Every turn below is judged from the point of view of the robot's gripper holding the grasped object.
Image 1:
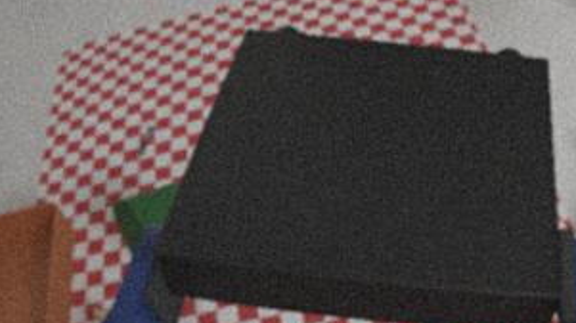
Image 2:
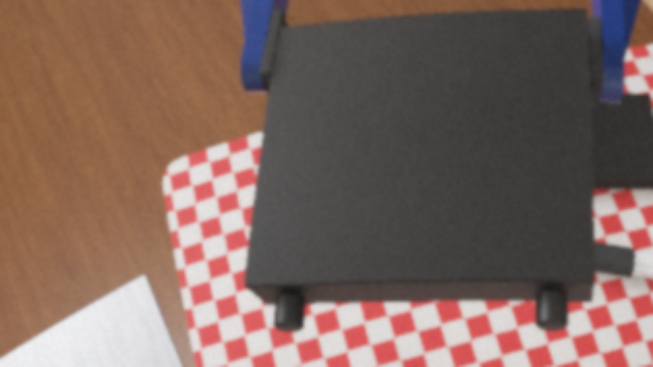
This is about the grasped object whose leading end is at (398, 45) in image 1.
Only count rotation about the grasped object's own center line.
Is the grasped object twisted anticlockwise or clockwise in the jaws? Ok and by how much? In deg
Clockwise, 7 degrees
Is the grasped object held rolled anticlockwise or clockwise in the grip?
Clockwise
